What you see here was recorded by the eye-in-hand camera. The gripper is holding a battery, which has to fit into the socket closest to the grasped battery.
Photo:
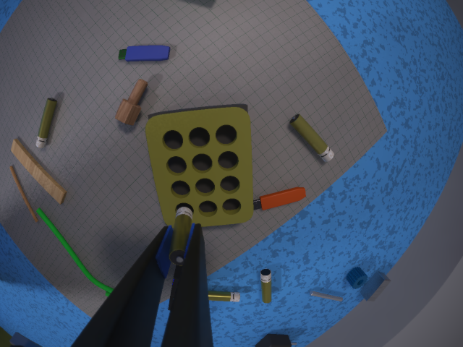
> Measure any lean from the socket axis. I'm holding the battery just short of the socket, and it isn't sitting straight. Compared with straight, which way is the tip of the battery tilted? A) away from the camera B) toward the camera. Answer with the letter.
A
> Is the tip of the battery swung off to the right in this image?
No.
